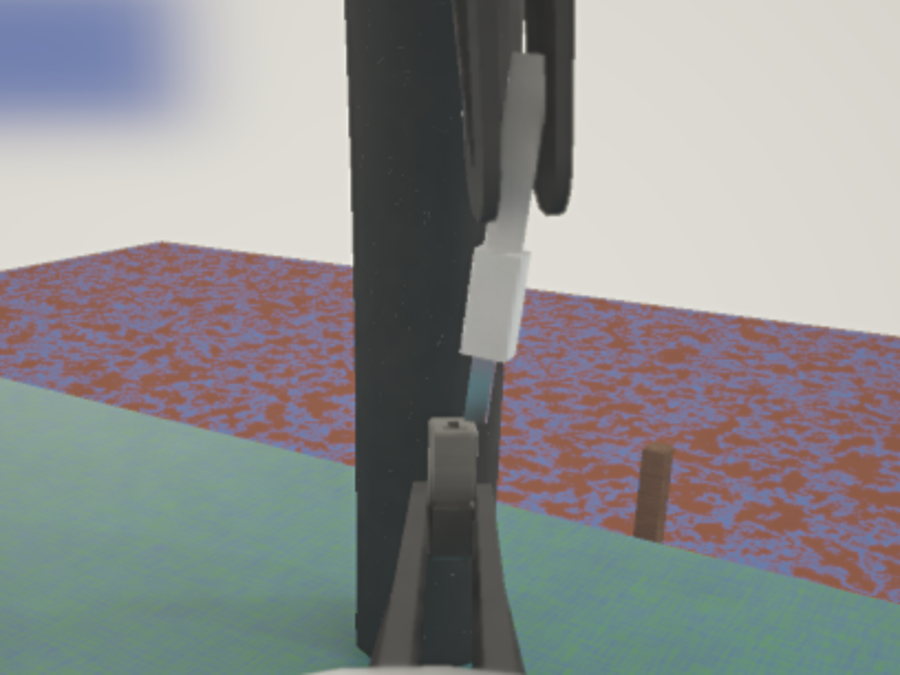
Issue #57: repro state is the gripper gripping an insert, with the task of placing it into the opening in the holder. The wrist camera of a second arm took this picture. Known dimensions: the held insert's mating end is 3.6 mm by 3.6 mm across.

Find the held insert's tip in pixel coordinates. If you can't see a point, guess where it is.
(477, 419)

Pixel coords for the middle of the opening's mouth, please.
(453, 424)

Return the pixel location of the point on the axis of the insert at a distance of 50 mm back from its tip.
(526, 92)

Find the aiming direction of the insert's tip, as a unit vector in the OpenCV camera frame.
[-0.09, 0.92, 0.38]

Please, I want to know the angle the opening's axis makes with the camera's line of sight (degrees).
69°

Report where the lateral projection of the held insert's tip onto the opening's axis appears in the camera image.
(454, 412)

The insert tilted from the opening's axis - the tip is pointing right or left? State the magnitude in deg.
Left, 5°

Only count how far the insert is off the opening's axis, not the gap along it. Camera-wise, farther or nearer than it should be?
Nearer

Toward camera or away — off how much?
2.9 mm toward the camera.

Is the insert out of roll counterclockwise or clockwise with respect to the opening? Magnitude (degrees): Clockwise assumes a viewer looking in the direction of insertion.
Can't tell exactly from this view: somewhere between 49° clockwise and 3° clockwise. A closer look or another angle would help.

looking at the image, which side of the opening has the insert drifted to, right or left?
right

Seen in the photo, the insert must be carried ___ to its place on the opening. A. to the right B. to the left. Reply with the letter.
B
